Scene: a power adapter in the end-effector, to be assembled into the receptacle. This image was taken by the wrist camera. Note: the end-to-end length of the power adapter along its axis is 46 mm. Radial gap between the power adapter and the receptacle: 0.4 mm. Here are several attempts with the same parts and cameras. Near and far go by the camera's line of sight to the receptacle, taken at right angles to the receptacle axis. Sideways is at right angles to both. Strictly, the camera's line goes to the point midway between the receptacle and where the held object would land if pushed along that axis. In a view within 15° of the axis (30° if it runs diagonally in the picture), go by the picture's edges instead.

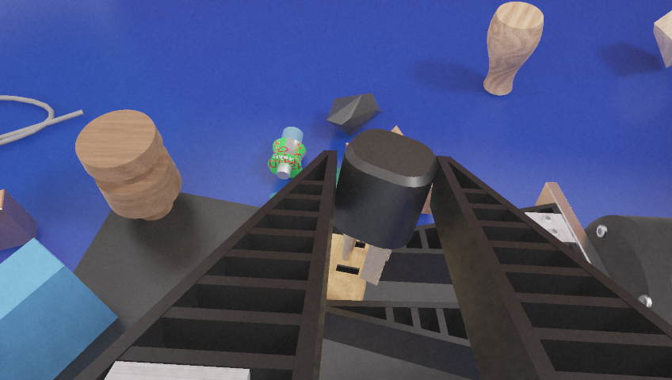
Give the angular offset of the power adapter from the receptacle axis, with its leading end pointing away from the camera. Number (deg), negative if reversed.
-3

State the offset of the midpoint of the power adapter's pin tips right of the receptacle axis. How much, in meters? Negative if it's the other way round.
+0.008

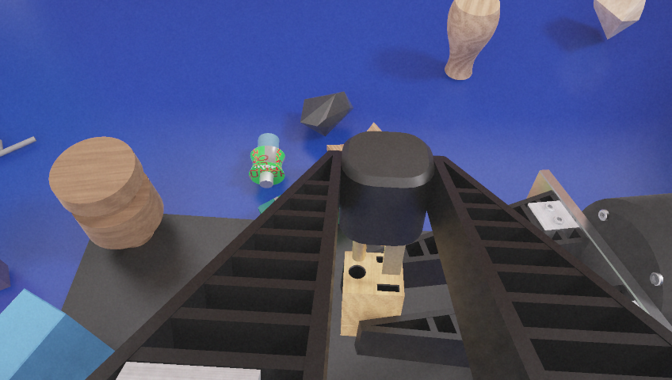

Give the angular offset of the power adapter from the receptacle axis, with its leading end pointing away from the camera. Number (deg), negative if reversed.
0

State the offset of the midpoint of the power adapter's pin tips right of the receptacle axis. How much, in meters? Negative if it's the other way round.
0.000

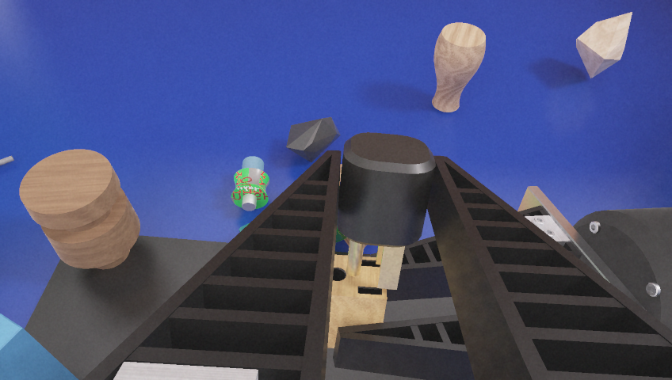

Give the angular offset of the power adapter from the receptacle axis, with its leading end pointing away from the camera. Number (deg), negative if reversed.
-8

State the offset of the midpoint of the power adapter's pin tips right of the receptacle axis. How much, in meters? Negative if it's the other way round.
+0.005

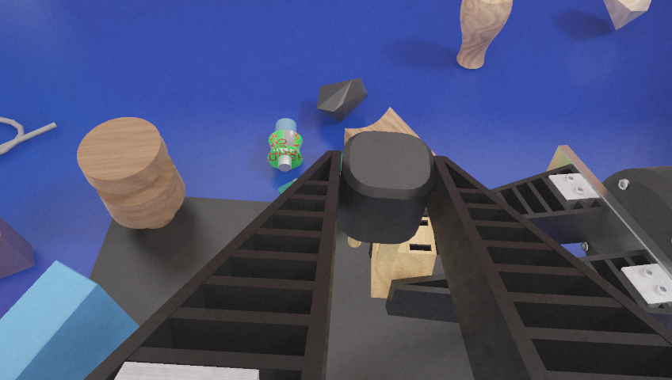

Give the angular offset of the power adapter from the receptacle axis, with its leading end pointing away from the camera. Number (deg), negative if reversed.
+11

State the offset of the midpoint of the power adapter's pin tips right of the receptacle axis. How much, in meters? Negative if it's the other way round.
-0.012

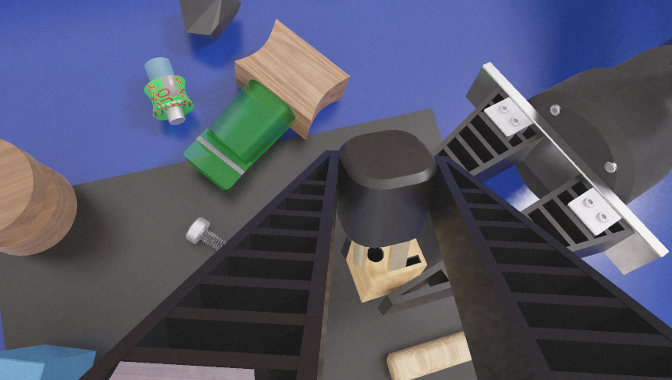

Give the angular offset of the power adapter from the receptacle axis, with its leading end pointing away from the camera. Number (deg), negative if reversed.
-17

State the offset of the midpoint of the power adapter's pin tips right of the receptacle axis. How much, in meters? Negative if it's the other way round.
-0.003

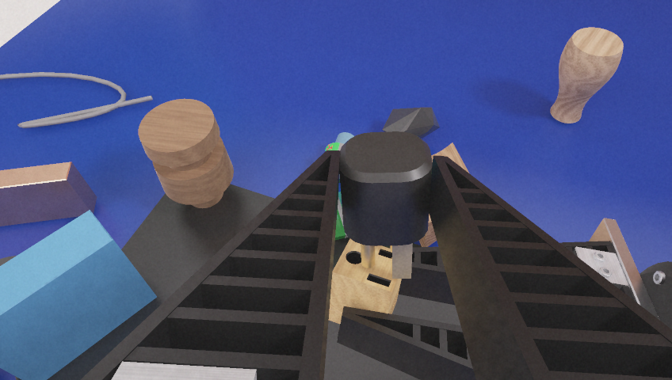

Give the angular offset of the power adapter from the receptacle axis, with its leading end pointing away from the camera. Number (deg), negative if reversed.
0

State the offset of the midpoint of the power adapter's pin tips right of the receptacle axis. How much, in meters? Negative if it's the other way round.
+0.005

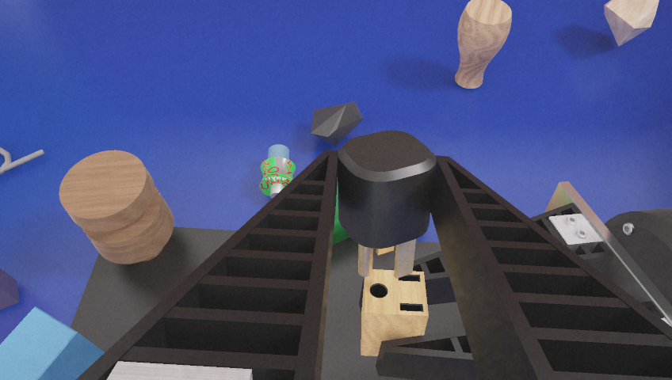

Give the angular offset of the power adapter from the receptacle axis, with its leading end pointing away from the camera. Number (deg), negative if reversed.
-6

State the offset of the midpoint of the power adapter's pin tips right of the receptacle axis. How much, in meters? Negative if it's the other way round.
-0.006
